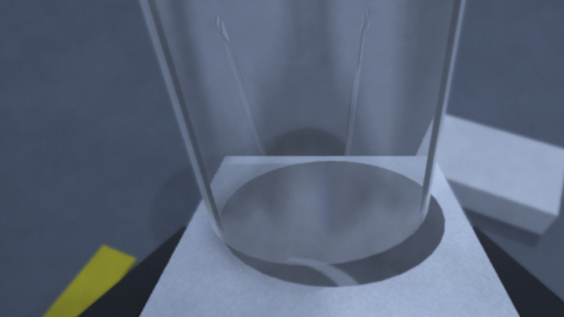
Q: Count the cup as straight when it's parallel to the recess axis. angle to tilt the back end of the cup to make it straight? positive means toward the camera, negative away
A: +2°

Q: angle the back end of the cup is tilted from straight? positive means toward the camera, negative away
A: -2°

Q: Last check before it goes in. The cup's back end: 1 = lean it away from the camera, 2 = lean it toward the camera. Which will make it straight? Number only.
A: 2

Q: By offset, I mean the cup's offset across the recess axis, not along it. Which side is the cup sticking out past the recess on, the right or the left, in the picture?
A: left

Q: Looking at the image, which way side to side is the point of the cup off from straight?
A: Right

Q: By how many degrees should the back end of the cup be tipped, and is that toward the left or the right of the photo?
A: 2°, toward the right.
